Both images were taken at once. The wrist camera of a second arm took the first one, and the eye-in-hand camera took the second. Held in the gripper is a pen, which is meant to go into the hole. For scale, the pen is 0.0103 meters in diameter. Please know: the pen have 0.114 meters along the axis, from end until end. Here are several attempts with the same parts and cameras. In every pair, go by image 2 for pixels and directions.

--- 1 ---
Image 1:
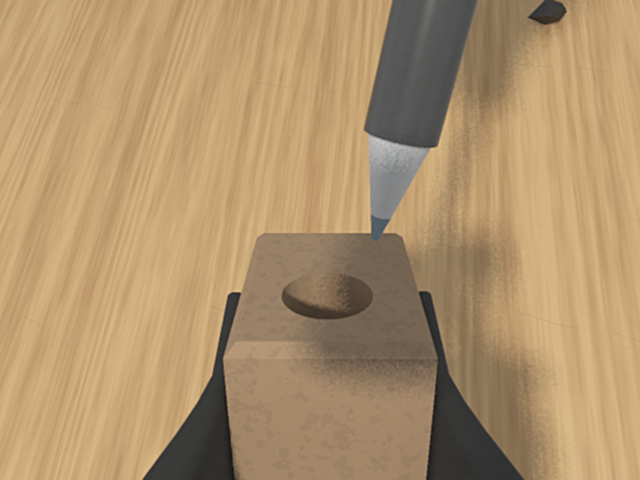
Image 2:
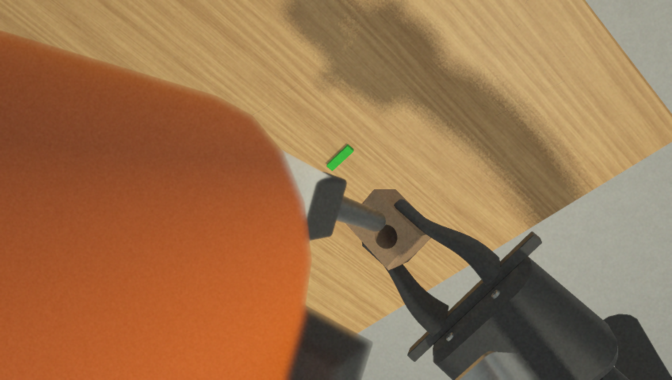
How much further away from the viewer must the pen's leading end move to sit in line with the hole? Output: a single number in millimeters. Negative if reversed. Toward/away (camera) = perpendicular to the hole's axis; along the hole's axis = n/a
+4.0
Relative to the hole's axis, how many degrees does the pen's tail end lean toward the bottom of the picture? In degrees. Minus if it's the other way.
-9
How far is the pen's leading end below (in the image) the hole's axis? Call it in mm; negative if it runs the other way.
-6.4
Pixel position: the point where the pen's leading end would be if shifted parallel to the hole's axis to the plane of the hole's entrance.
(389, 223)
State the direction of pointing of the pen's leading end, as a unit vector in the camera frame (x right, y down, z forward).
[0.38, 0.18, 0.91]

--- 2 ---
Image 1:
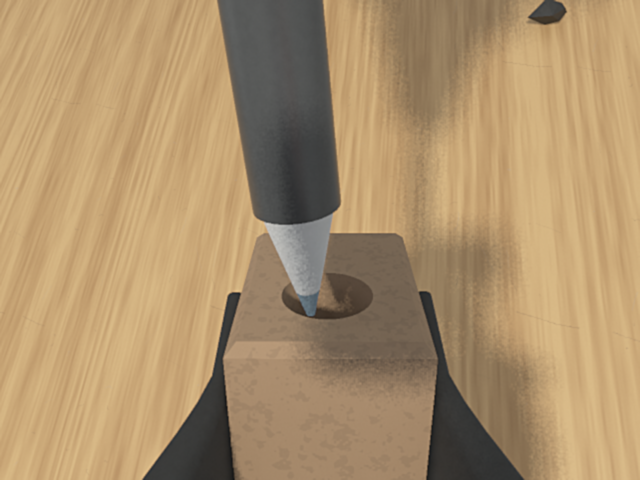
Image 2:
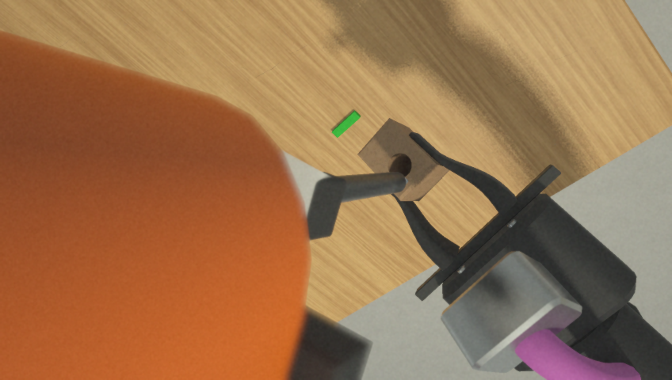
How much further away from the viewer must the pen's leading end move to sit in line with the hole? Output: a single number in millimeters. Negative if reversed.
+6.8
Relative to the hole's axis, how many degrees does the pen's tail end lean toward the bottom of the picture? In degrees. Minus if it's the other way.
+6
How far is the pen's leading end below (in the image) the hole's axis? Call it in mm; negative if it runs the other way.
+7.0
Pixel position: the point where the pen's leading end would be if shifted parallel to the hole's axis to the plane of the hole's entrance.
(409, 181)
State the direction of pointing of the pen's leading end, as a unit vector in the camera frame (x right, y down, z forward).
[0.50, -0.07, 0.87]

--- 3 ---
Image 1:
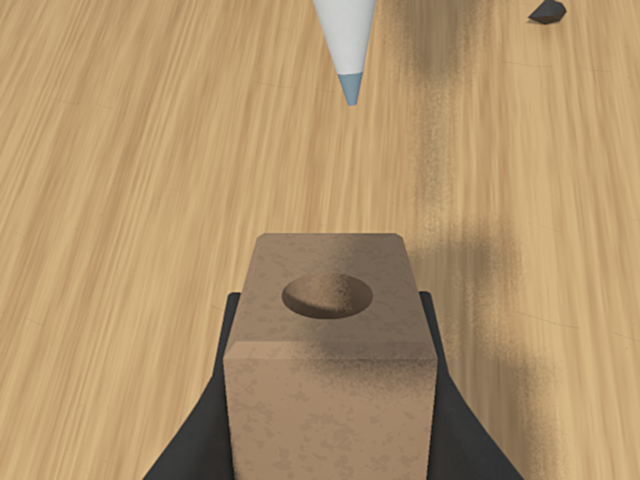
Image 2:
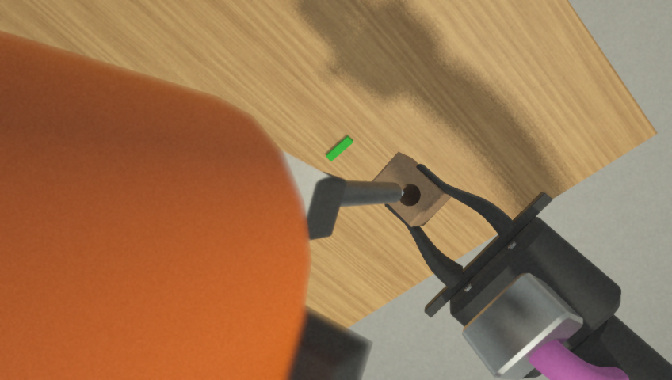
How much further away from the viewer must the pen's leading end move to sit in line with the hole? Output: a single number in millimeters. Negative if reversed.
+4.3
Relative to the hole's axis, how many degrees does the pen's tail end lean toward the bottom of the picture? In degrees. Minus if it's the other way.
+4
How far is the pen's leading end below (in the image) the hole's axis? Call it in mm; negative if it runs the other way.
-0.7
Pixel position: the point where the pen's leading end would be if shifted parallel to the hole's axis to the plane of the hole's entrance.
(416, 194)
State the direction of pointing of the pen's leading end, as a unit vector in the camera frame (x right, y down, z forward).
[0.48, 0.00, 0.88]

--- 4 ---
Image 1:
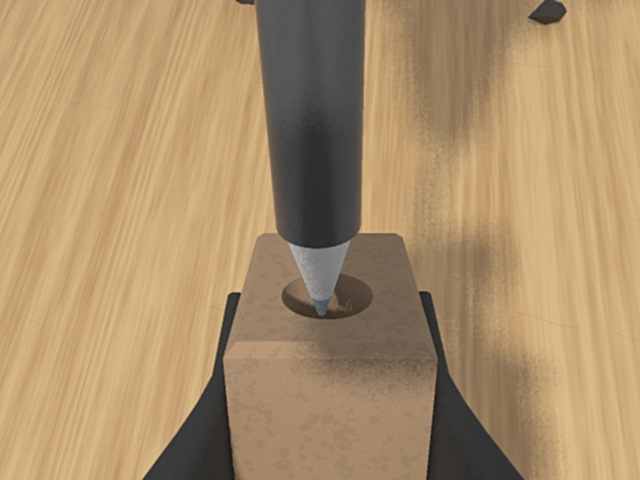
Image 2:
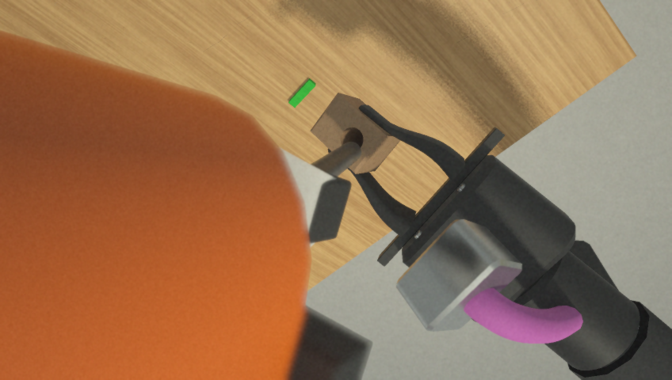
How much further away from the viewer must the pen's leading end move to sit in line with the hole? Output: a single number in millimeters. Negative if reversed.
+3.7
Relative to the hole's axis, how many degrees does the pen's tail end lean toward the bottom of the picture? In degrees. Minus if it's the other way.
+9
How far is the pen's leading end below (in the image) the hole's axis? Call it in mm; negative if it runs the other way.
+3.9
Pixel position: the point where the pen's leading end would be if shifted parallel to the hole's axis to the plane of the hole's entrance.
(358, 147)
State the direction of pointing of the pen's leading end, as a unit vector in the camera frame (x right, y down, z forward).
[0.25, -0.25, 0.93]

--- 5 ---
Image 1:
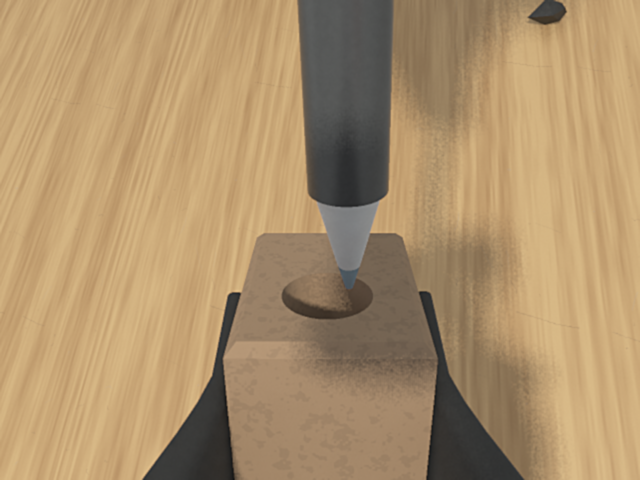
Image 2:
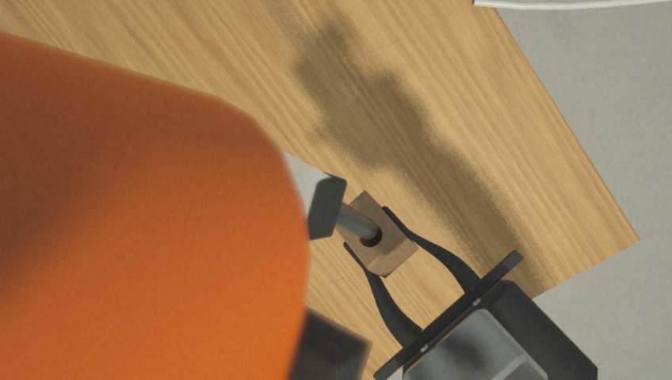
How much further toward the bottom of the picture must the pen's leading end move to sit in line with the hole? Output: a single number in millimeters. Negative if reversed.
+0.2
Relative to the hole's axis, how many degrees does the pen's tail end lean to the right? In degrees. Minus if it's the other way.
+2
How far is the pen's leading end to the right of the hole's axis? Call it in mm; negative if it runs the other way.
+3.7
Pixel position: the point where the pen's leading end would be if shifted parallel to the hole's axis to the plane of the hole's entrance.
(377, 234)
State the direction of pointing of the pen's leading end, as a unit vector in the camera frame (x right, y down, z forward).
[0.33, 0.22, 0.92]

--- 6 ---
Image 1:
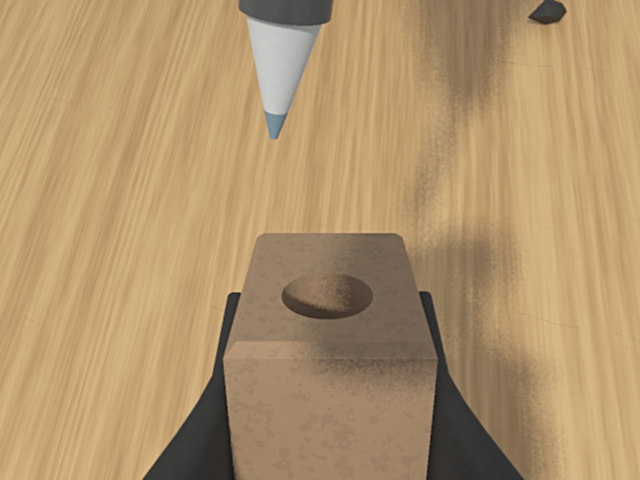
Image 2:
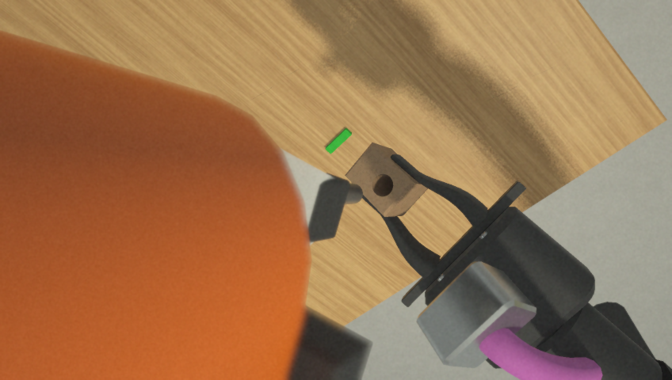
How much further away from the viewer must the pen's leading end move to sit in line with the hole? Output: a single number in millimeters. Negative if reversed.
-3.2
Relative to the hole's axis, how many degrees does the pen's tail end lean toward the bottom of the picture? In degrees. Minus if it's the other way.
0
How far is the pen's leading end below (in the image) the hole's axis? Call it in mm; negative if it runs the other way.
+6.0
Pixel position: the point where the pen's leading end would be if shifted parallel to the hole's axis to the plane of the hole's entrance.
(376, 195)
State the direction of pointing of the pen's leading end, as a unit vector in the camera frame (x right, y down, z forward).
[0.26, 0.01, 0.97]
